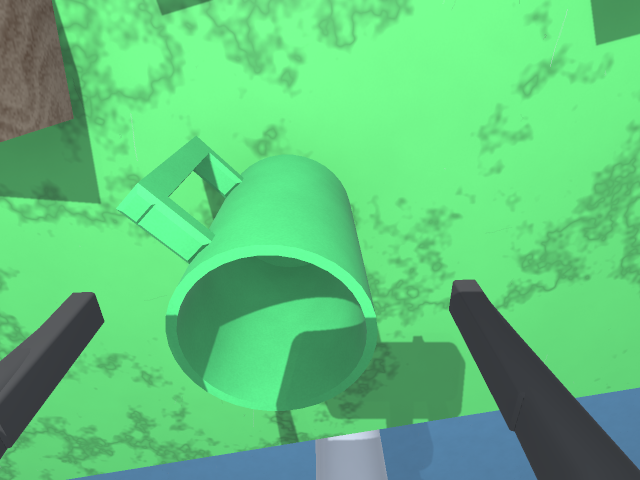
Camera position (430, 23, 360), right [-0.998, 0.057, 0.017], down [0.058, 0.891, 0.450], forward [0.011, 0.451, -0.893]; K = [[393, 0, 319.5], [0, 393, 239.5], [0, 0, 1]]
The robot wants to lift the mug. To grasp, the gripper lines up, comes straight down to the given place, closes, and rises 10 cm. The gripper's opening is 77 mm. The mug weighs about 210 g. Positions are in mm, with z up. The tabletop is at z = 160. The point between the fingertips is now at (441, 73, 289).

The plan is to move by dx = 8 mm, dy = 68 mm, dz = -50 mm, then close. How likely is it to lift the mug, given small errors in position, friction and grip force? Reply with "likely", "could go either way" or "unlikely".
unlikely

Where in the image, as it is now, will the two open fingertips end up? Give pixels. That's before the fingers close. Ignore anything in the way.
(190, 368) and (376, 362)

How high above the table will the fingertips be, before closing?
78 mm

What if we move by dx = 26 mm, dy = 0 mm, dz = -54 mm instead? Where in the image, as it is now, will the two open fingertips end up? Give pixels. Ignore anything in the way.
(101, 215) and (324, 208)

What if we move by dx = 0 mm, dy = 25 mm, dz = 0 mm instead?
(132, 388) and (440, 378)
